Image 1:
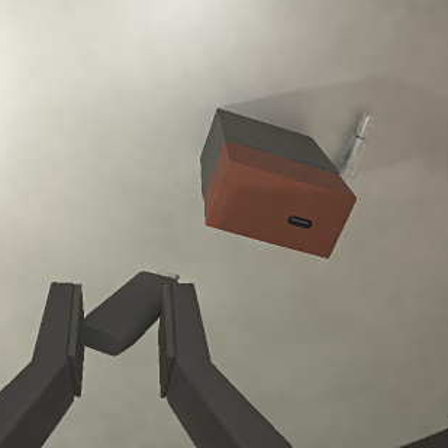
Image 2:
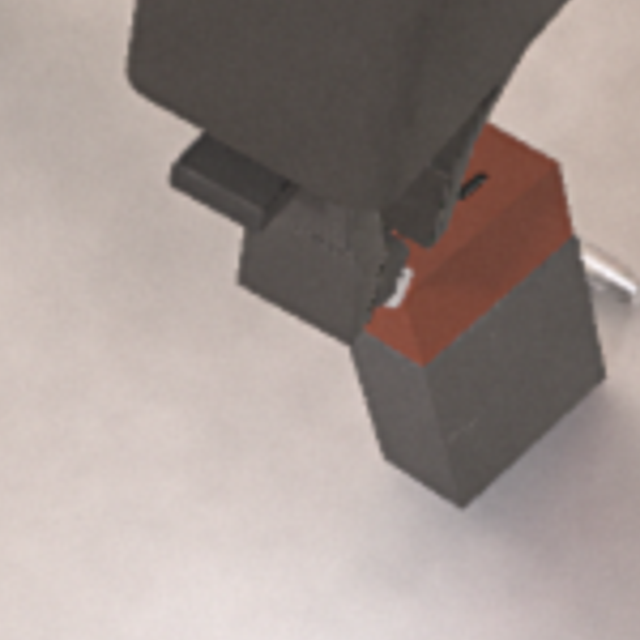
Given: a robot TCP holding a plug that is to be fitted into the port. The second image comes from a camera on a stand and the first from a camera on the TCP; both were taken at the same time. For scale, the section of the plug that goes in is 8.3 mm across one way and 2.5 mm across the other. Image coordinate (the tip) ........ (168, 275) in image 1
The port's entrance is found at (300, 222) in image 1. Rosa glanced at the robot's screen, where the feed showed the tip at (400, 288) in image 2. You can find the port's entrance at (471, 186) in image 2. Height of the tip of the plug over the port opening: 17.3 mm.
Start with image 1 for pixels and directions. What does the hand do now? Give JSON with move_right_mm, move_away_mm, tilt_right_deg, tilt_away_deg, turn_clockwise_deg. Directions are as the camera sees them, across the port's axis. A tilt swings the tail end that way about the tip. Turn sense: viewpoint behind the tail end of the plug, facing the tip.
{"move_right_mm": 43.9, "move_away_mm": -0.7, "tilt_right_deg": 19, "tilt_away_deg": 11, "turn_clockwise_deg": 16}

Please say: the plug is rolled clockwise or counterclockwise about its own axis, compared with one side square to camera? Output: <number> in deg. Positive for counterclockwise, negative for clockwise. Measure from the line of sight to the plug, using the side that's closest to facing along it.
+36
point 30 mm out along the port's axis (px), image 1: (320, 269)
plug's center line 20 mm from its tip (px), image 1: (138, 303)
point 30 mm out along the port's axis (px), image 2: (446, 82)
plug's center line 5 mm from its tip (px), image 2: (389, 278)
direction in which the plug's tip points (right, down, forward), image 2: [0.25, 0.38, 0.89]
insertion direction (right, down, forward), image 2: [0.03, 0.66, 0.75]
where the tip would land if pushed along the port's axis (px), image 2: (416, 347)
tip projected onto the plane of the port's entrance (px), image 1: (170, 247)

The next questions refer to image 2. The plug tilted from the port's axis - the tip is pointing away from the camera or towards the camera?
away

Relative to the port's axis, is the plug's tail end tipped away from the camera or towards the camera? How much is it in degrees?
13° towards
